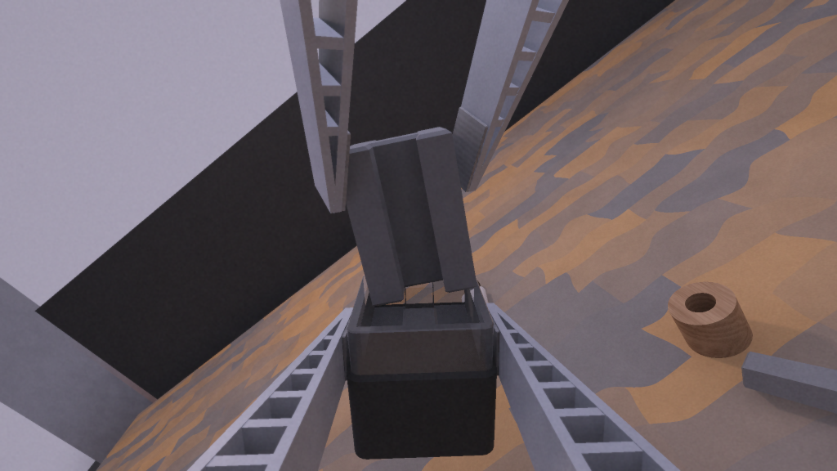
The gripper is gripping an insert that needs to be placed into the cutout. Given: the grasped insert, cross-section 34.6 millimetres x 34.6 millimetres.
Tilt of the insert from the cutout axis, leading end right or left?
Right
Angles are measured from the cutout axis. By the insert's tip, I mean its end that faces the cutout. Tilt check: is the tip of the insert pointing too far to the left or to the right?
right
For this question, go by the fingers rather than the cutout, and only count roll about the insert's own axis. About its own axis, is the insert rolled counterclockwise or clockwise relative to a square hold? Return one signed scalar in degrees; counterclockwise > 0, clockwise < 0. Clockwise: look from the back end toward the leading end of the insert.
-30
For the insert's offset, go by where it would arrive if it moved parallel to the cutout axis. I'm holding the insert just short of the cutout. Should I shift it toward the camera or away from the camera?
I should shift it toward the camera.
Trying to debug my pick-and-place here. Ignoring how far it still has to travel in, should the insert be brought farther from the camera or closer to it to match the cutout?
Closer
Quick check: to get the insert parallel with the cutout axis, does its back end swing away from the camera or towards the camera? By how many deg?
0°
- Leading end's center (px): (423, 277)
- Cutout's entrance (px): (419, 295)
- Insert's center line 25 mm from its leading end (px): (410, 212)
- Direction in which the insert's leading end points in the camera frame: [0.19, 0.94, 0.30]
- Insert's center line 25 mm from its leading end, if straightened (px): (421, 211)
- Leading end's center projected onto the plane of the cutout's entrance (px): (424, 287)
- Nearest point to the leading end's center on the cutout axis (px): (418, 285)
